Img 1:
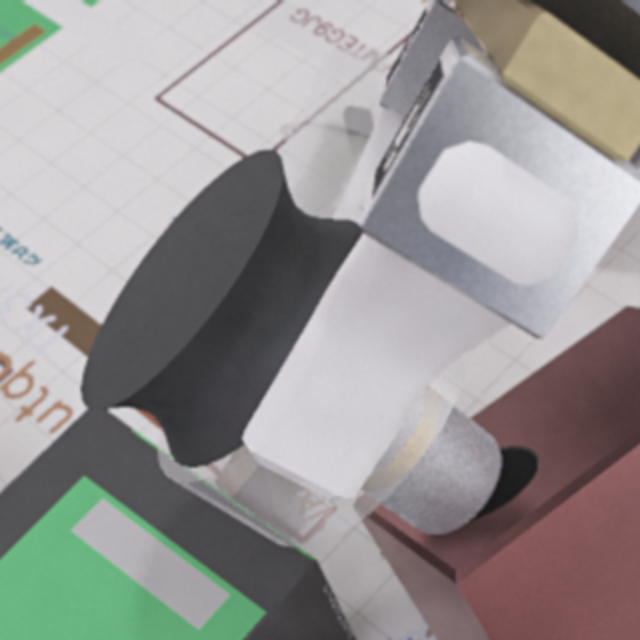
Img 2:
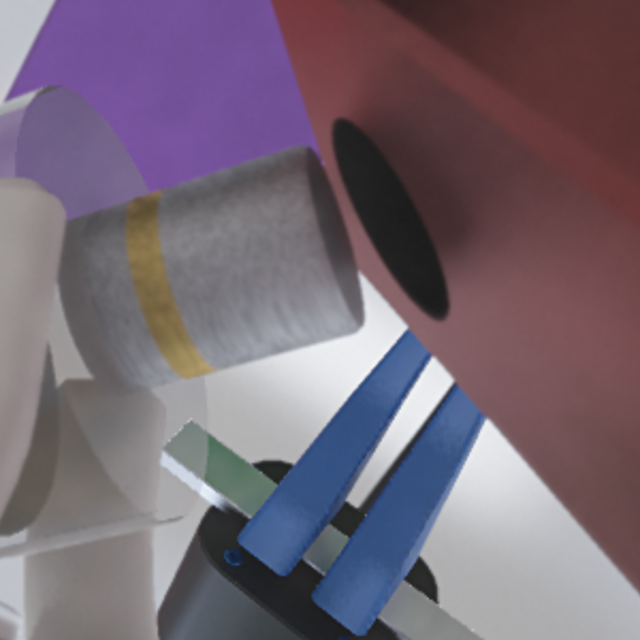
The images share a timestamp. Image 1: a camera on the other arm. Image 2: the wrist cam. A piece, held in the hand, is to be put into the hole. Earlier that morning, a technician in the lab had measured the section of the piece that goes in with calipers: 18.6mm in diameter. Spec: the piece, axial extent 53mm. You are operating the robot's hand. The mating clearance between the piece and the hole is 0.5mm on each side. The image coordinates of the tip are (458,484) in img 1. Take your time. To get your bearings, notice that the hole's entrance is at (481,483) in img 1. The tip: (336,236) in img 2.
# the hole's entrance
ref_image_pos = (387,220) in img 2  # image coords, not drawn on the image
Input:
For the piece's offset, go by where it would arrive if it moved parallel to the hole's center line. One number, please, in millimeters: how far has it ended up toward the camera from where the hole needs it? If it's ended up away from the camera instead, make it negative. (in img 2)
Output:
-4.9 mm
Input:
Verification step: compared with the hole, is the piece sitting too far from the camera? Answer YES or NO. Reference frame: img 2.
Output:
YES
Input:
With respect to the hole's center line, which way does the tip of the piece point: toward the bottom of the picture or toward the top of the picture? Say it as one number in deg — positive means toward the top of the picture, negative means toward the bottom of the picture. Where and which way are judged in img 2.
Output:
-11
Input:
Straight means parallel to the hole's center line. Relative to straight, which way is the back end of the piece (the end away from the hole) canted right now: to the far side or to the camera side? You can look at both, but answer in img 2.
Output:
Far side
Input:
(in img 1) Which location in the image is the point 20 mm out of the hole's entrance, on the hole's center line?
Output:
(426,381)
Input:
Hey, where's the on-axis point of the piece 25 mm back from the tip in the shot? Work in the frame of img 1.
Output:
(341,398)
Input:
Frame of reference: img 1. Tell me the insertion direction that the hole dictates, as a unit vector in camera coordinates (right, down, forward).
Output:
[0.43, 0.77, 0.47]
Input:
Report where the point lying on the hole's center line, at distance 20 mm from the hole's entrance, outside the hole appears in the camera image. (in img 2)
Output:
(188,322)
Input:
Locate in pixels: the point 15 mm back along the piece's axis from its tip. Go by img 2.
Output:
(188,280)
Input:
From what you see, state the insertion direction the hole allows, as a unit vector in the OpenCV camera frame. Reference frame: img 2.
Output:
[0.89, -0.45, 0.00]
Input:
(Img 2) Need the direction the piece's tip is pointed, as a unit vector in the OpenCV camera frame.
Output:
[0.90, -0.27, -0.34]
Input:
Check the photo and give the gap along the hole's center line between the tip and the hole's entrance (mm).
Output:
3.7 mm
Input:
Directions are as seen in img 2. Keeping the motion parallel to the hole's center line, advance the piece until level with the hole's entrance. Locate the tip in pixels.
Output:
(372,218)
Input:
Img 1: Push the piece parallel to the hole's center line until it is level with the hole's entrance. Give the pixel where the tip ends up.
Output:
(468,503)
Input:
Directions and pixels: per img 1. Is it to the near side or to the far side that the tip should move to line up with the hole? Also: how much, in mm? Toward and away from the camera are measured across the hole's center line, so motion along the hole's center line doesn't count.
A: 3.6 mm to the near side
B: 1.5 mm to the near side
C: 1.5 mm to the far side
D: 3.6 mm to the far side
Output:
D
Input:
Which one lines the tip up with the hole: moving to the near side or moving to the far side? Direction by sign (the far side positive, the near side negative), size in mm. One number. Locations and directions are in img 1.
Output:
+3.6
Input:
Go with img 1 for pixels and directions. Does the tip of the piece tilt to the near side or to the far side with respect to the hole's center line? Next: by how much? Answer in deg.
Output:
far side, 10 deg
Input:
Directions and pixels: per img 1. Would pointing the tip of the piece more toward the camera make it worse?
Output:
No
